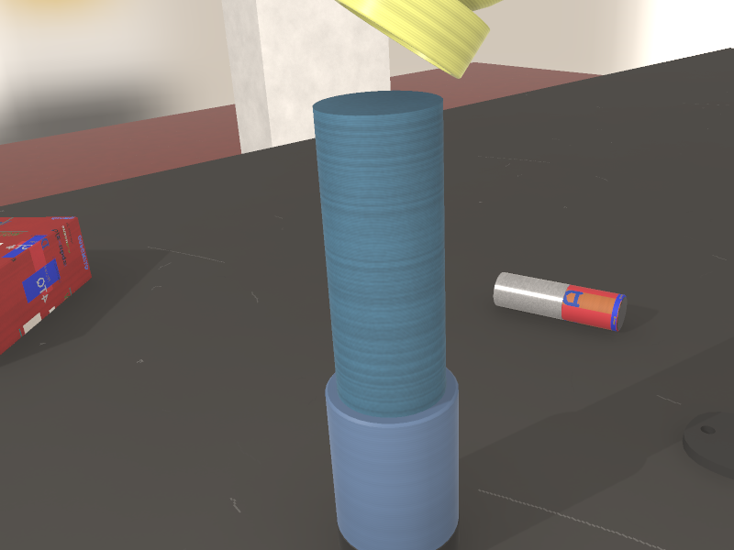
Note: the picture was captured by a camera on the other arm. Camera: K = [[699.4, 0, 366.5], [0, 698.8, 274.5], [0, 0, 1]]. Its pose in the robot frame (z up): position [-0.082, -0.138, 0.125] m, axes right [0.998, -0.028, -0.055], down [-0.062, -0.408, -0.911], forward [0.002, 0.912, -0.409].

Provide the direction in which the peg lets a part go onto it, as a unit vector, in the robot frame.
[0.00, 0.00, -1.00]
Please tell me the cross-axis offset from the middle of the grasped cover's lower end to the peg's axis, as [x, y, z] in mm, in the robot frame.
[-4.3, -5.5, 0.0]
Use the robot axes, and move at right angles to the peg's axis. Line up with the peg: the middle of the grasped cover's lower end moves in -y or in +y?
-y
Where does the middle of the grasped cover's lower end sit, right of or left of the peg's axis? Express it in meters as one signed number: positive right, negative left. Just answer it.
0.0040
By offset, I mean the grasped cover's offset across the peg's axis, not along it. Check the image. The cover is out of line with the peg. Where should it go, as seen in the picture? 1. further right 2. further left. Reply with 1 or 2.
2
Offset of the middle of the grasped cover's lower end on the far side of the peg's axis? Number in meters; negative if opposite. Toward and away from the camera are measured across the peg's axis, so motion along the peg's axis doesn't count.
0.0057
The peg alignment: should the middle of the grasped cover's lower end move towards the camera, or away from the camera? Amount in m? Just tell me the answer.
Towards, 0.0057 m
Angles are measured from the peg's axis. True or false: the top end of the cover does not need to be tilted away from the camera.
True
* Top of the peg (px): (377, 102)
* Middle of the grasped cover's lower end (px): (396, 39)
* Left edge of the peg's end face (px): (312, 105)
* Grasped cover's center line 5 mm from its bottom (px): (409, 15)
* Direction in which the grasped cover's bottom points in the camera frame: [-0.52, 0.81, 0.26]
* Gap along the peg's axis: 0.0108 m
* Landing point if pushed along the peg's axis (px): (398, 95)
